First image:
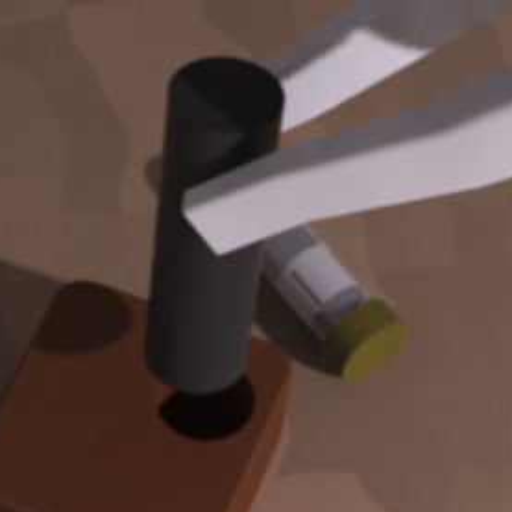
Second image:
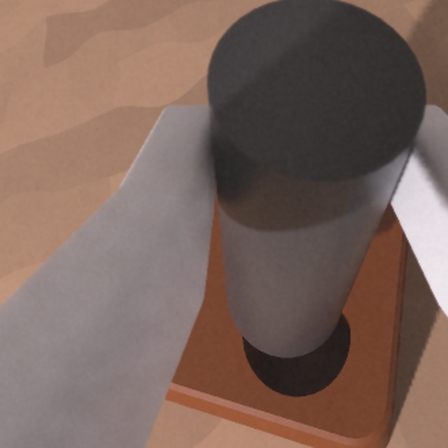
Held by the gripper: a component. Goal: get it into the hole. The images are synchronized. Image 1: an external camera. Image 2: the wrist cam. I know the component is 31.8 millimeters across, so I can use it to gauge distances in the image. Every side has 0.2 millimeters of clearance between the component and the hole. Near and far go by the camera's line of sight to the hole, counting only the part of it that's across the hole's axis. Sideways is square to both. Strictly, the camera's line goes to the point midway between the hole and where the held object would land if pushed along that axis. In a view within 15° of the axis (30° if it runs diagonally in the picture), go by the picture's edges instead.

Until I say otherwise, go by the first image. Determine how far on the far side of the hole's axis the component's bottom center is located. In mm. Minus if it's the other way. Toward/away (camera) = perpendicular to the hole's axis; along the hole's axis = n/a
0.2
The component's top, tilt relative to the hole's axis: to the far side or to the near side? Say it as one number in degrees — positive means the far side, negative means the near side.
10
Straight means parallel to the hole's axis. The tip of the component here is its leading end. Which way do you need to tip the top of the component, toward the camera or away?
toward
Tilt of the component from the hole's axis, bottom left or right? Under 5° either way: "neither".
neither
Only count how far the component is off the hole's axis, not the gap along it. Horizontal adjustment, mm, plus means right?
4.4 mm
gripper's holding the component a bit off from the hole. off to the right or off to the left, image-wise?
to the left
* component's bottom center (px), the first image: (194,355)
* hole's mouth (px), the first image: (204,398)
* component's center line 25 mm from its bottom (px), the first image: (202,297)
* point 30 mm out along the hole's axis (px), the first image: (210,345)
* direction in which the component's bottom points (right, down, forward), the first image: [-0.07, 0.62, 0.78]
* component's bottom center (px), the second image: (284,289)
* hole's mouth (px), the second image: (295,330)
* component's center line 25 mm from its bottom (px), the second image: (289,257)
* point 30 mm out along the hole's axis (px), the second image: (281,299)
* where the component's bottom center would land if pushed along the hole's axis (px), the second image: (295,314)
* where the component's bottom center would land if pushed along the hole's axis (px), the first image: (191,396)
